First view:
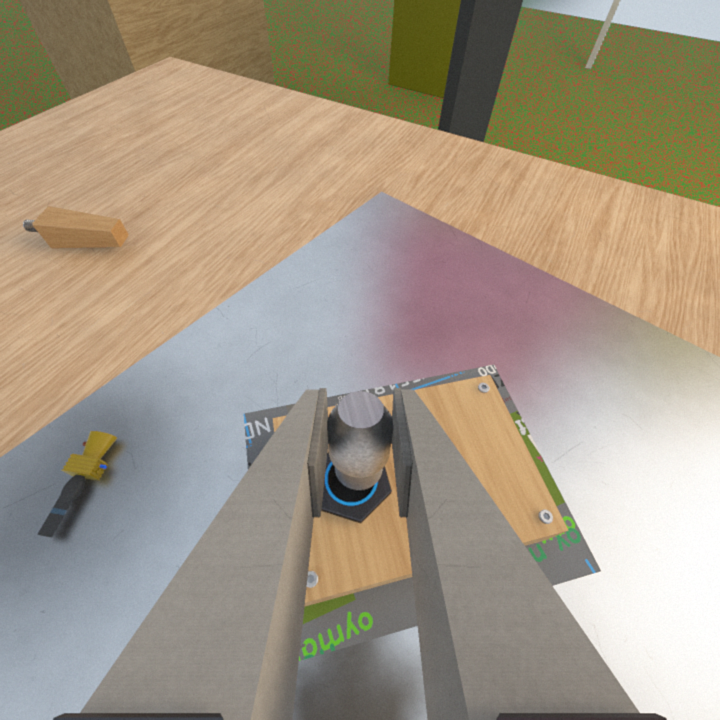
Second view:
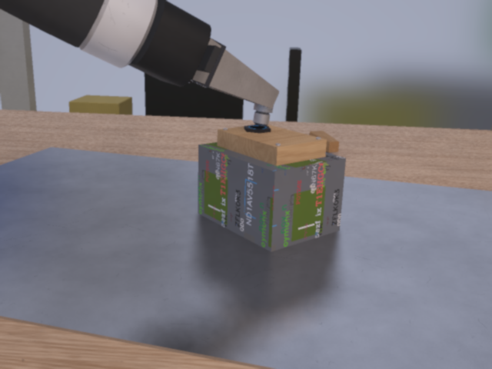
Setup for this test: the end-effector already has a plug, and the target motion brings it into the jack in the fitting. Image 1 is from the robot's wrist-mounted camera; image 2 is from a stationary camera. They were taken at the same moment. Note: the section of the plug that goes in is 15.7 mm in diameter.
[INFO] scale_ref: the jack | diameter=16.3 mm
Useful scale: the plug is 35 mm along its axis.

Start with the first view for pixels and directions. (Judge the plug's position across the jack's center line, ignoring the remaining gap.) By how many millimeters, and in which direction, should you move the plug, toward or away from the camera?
1.8 mm toward the camera

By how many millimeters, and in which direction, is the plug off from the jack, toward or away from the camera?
1.8 mm away from the camera

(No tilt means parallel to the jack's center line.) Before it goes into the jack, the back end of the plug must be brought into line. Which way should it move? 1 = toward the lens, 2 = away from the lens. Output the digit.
1

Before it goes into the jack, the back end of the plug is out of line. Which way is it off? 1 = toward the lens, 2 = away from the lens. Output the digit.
2

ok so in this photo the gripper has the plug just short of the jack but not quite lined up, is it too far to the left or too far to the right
too far to the right

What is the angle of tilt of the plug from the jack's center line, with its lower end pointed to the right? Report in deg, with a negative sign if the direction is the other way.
0
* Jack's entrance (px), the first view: [351, 477]
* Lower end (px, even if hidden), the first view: [358, 470]
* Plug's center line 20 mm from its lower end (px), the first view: [359, 438]
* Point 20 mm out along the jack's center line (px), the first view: [351, 456]
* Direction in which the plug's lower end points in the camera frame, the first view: [-0.02, 0.69, 0.73]
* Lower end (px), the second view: [260, 125]
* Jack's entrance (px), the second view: [257, 127]
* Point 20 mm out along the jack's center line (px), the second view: [258, 106]
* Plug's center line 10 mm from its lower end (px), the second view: [262, 115]
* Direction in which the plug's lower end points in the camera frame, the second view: [-0.17, 0.96, 0.23]
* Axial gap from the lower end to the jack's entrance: 2.3 mm
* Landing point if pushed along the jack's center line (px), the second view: [260, 127]
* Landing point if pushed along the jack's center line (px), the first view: [358, 472]
